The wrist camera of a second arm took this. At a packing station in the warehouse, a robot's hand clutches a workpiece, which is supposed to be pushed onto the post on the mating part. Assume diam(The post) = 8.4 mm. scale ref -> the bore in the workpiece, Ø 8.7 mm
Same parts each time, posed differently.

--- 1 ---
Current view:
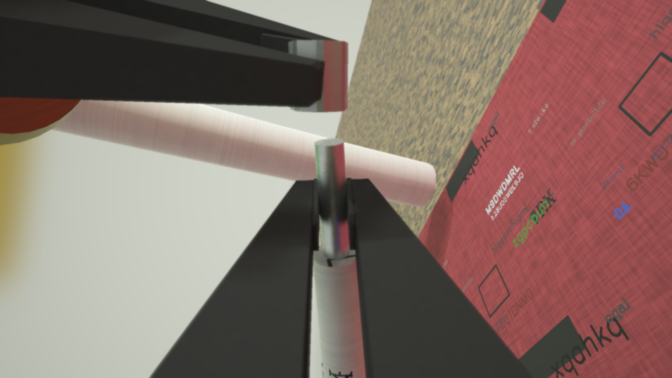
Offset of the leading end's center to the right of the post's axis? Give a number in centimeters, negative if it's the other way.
-0.21
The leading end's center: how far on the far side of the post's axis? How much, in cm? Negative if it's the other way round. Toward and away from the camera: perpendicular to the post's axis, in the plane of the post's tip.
-0.30
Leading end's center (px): [319, 109]
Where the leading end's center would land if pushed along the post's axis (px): [321, 145]

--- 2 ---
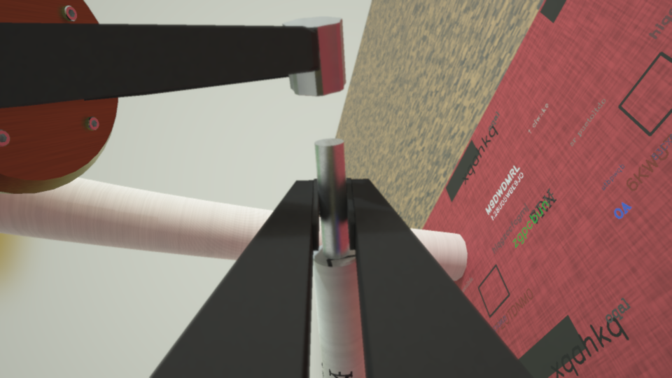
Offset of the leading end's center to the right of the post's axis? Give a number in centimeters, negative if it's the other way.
-0.18
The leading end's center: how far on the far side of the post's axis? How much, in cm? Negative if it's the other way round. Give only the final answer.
+0.24
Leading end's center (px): [318, 87]
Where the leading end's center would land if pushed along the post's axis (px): [322, 140]

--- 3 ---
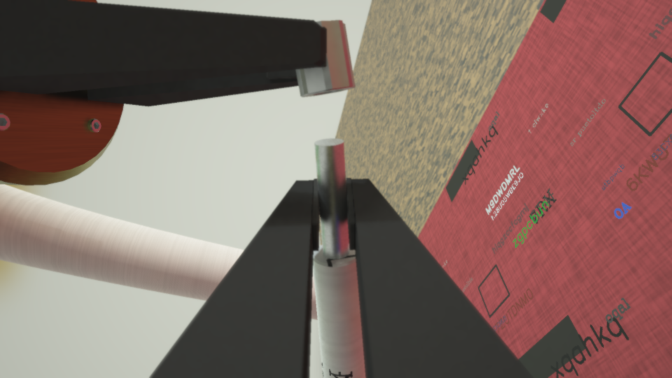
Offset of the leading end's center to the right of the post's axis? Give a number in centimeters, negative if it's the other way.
+0.07
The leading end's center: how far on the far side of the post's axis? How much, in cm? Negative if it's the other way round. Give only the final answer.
+0.22
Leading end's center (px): [328, 92]
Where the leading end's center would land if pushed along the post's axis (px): [331, 140]

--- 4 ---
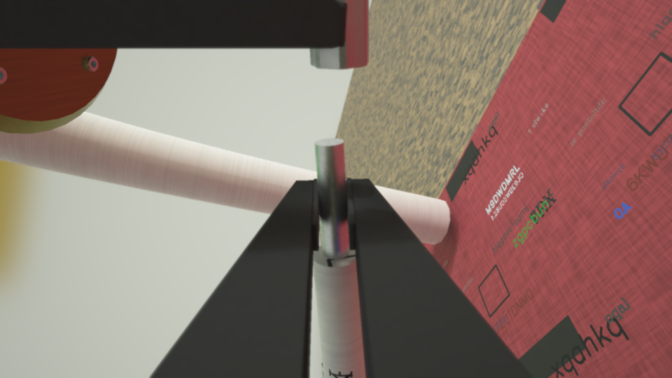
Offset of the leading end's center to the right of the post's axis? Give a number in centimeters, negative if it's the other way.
+0.42
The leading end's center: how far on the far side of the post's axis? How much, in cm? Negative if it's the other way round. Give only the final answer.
-0.07
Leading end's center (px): [340, 64]
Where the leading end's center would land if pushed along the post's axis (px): [344, 141]

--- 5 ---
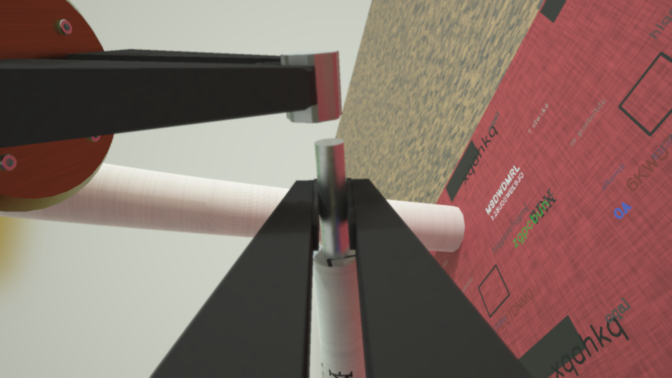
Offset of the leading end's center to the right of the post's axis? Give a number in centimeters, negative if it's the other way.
-0.35
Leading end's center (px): [314, 117]
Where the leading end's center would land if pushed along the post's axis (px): [316, 142]

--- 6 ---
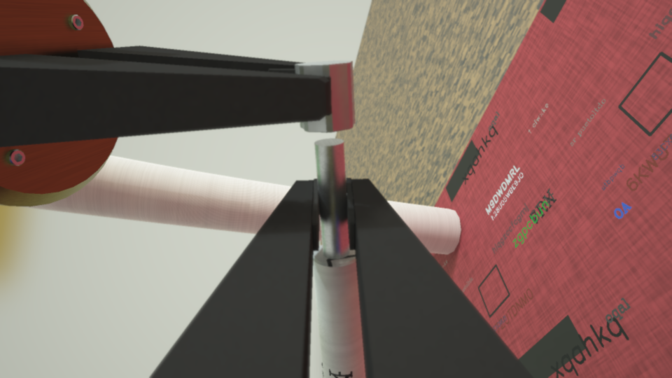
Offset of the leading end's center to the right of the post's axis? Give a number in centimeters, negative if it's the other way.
0.00
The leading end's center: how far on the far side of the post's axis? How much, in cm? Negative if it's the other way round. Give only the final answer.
-0.01
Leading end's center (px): [328, 126]
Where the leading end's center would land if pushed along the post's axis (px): [329, 142]

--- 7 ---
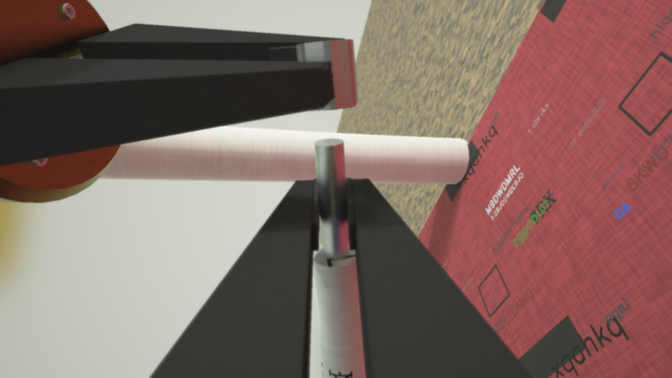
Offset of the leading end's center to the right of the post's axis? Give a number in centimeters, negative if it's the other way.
+0.12
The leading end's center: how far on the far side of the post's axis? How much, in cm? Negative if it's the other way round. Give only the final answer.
+0.15
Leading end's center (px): [331, 107]
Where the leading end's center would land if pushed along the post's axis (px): [333, 140]
